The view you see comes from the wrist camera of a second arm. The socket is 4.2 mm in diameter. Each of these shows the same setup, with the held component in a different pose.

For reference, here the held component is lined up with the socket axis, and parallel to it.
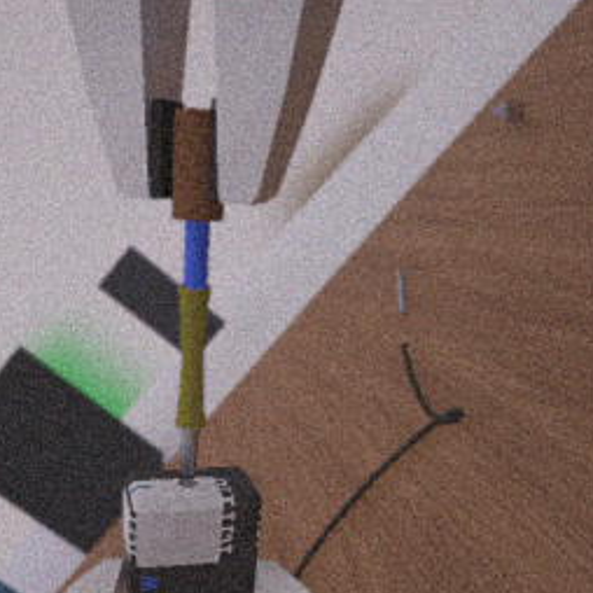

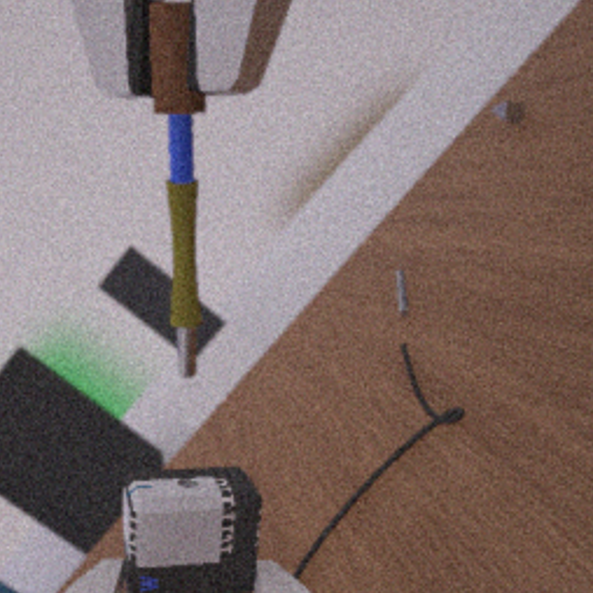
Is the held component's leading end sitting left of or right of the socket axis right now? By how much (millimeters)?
Left, 0.8 mm

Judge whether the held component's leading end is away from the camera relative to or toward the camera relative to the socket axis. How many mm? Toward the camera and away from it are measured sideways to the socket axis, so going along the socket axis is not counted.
Away, 4.9 mm
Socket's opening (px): (187, 482)
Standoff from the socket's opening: 21.5 mm

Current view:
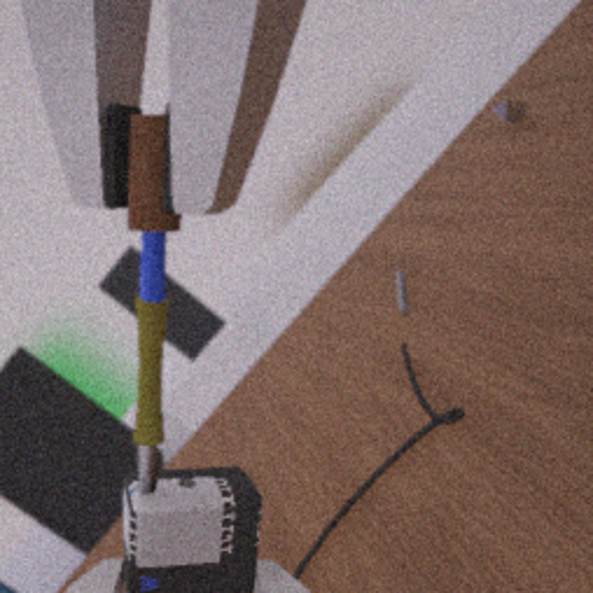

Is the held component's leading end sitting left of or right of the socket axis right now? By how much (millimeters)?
Left, 8.1 mm

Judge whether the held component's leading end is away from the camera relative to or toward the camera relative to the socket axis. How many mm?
Toward, 4.4 mm
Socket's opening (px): (187, 482)
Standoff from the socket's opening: 0.2 mm

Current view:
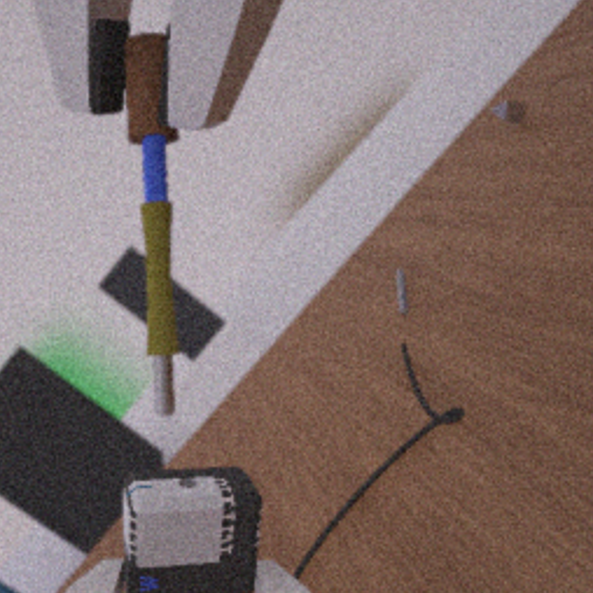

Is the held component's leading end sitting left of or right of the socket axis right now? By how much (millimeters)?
Left, 4.7 mm

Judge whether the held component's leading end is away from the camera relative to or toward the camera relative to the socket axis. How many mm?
Toward, 7.7 mm
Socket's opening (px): (187, 482)
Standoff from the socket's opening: 17.7 mm

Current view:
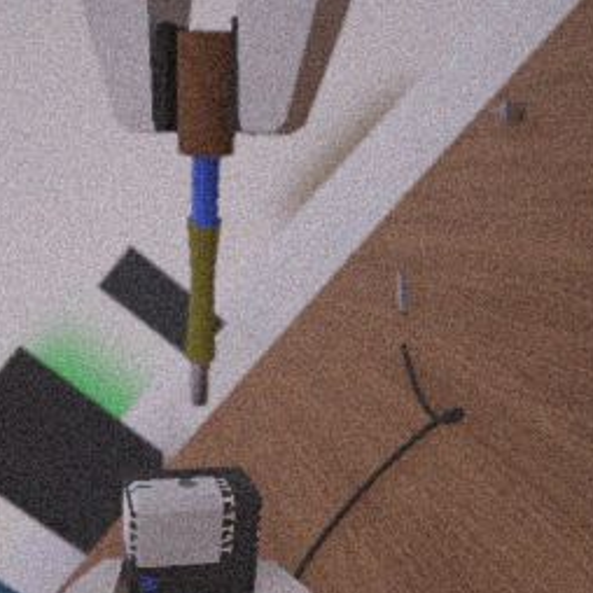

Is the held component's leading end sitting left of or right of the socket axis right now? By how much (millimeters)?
Right, 1.6 mm

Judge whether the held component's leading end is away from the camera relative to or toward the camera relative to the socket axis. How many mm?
Away, 4.0 mm
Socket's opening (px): (187, 482)
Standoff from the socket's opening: 16.1 mm

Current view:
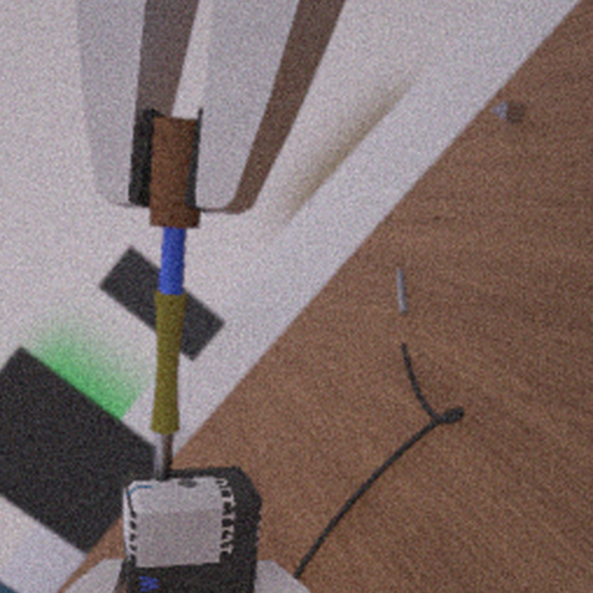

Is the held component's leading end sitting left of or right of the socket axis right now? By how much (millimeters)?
Left, 5.2 mm

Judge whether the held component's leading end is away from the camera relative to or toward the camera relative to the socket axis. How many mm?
Away, 0.7 mm
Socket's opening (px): (187, 482)
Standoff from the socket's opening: 0.2 mm

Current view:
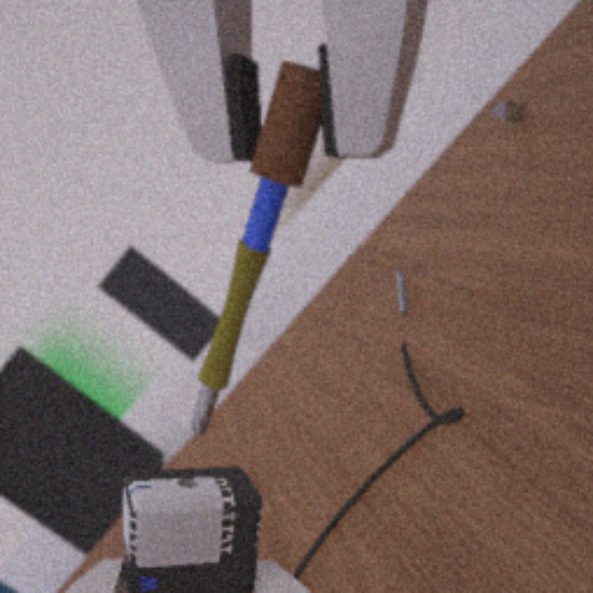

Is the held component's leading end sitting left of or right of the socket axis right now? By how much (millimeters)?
Right, 1.6 mm

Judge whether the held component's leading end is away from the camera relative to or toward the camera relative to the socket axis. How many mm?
Toward, 0.2 mm
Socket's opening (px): (187, 482)
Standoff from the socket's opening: 11.7 mm

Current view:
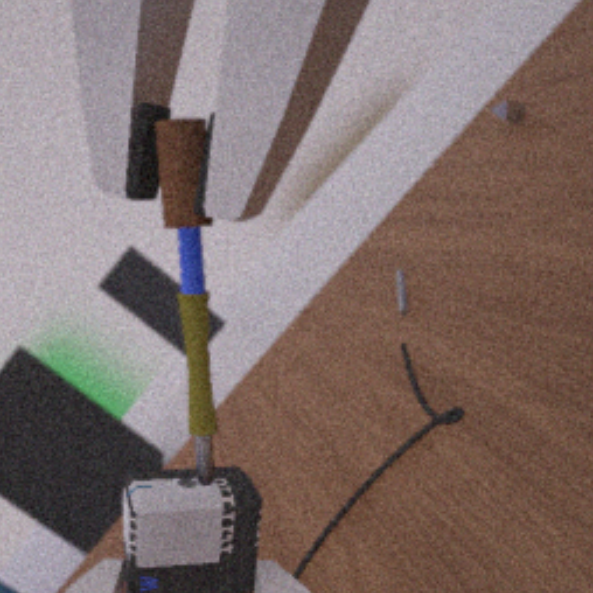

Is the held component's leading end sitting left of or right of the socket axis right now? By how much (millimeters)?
Right, 3.8 mm

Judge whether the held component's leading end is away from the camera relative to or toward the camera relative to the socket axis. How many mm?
Toward, 0.7 mm
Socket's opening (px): (187, 482)
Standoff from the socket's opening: 0.5 mm
